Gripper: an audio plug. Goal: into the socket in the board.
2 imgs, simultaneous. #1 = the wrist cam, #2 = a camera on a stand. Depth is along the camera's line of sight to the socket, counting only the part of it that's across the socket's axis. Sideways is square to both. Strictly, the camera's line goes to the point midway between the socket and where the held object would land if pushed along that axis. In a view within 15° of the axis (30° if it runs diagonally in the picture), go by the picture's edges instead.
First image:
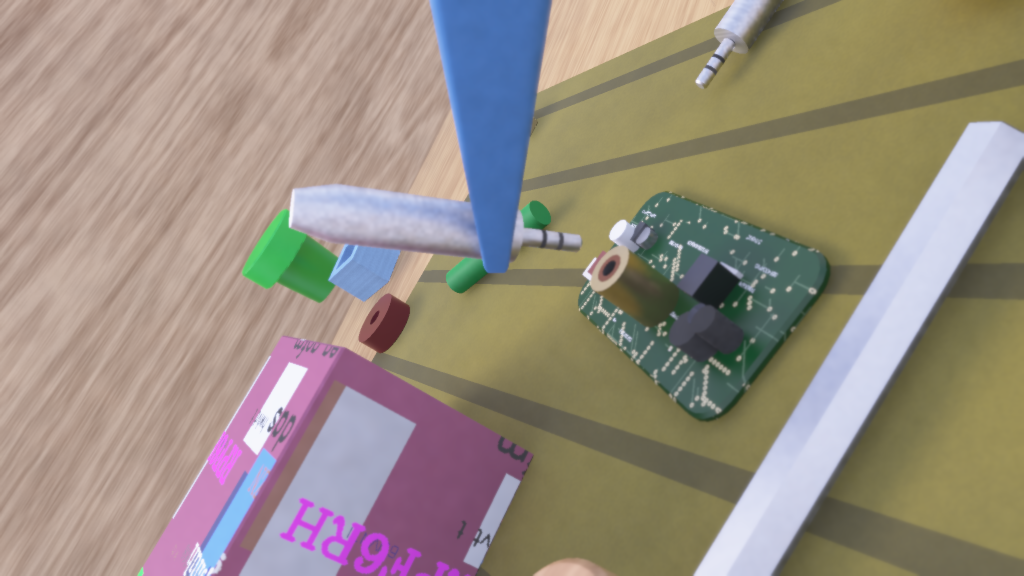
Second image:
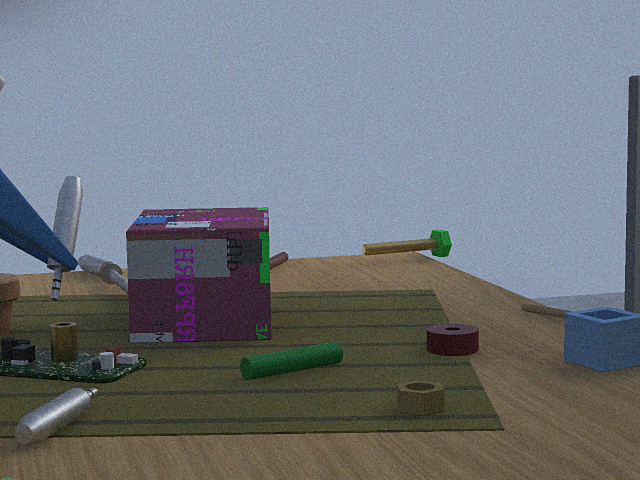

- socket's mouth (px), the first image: (609, 268)
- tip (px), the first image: (579, 243)
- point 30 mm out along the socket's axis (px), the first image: (497, 186)
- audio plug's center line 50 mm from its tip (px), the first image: (320, 211)
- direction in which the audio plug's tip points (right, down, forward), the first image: [0.93, 0.09, 0.35]
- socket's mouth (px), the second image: (63, 324)
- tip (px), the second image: (54, 300)
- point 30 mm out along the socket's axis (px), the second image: (60, 254)
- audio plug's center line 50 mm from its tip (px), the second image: (71, 189)
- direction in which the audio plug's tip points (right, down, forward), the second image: [-0.09, 0.95, -0.30]
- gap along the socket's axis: 10.4 mm
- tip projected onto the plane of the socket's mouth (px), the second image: (55, 324)
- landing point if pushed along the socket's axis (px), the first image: (617, 271)
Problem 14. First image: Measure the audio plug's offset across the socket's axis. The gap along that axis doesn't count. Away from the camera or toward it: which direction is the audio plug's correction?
Away from the camera.
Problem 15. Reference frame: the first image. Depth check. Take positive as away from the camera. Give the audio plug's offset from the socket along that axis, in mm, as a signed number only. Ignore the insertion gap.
-3.5
